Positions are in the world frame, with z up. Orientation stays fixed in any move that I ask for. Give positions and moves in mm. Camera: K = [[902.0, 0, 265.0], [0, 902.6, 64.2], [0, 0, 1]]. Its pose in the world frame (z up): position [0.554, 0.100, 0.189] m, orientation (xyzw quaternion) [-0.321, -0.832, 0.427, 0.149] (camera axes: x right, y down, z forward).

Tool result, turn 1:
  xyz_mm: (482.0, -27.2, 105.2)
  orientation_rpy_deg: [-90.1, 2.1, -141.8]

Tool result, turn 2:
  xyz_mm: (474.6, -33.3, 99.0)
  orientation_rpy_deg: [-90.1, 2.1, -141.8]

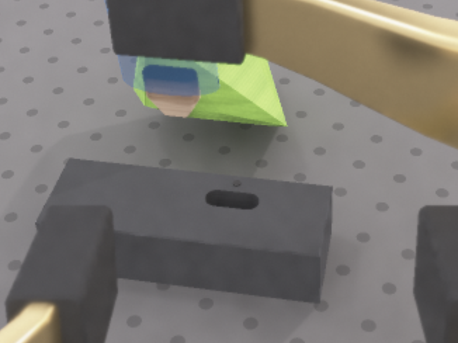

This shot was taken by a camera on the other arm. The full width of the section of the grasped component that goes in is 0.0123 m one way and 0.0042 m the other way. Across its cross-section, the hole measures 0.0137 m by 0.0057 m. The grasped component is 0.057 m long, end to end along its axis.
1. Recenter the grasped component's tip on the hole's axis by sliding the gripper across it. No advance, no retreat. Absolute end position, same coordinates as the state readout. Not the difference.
(464.8, -27.6, 99.0)
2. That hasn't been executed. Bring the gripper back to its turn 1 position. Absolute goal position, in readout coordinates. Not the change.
(482.0, -27.2, 105.2)
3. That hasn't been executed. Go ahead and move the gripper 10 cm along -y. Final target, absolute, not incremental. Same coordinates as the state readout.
(474.6, -133.3, 99.0)
